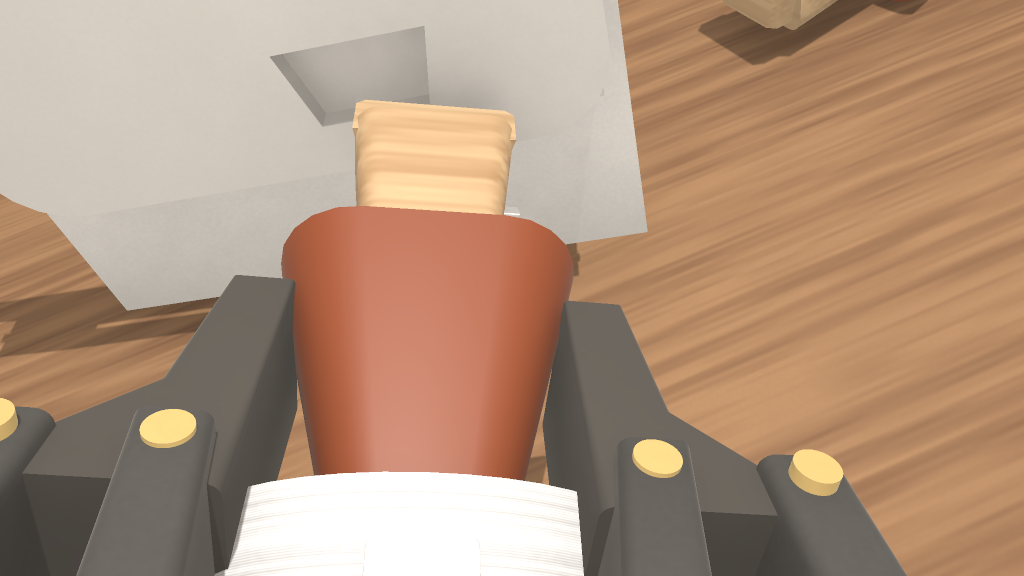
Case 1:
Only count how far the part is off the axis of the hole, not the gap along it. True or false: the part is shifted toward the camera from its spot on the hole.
False
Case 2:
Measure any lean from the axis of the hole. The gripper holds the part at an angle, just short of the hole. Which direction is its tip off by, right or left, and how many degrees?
Left, 2 degrees
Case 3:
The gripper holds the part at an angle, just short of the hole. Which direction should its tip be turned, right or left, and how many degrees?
Right, 2 degrees
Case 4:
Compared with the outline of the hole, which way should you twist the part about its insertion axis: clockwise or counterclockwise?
Twist it counterclockwise.
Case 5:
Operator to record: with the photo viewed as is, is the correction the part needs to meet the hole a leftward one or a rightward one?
Leftward
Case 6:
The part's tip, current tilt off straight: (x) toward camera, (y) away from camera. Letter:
y
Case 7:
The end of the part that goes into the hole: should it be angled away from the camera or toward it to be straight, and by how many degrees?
Toward the camera, 3°
